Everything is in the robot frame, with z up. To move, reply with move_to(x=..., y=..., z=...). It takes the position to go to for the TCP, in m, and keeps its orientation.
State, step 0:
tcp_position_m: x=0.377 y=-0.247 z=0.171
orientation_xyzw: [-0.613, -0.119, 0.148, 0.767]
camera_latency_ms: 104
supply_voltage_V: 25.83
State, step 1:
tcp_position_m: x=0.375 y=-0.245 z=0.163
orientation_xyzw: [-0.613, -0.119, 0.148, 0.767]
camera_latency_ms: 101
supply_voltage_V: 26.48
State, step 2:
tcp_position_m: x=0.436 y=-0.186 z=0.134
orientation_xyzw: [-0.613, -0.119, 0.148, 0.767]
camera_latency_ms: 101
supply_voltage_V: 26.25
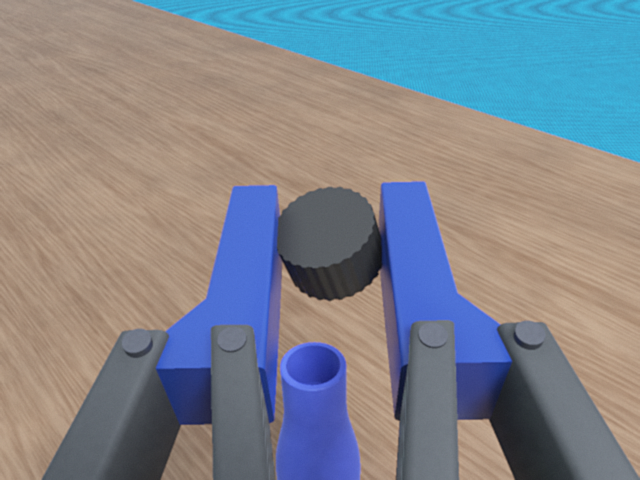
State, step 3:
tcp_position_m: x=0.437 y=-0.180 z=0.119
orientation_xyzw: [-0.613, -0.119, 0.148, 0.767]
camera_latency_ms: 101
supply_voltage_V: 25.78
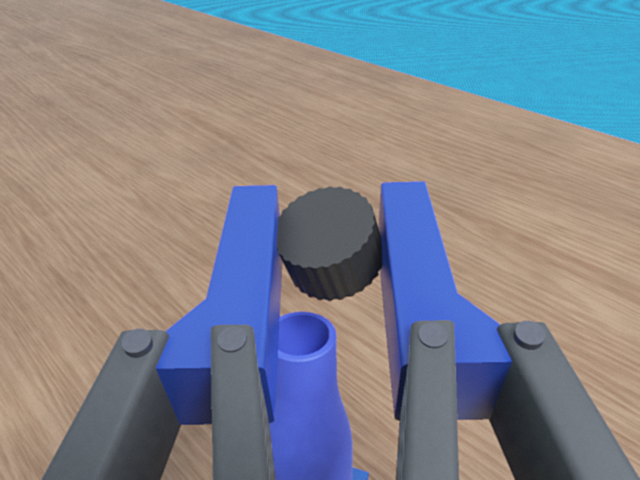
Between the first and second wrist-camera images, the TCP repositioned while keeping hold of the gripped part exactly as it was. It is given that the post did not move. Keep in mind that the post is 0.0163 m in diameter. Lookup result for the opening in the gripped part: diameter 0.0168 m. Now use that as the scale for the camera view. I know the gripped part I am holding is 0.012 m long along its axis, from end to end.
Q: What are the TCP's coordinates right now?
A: x=0.437 y=-0.180 z=0.119

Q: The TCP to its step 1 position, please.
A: move_to(x=0.375, y=-0.245, z=0.163)
